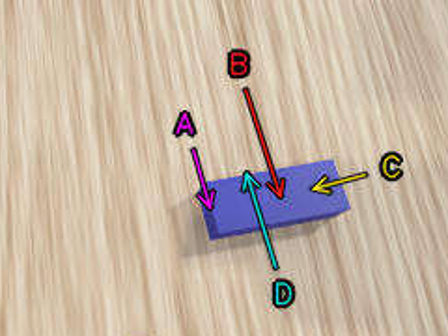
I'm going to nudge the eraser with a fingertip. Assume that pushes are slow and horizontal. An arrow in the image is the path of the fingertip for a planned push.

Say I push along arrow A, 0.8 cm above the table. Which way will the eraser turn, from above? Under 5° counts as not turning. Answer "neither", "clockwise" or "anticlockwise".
anticlockwise

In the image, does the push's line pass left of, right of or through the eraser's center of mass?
Left of it

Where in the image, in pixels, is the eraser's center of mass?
(271, 200)

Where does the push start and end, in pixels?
From (193, 149) to (209, 207)
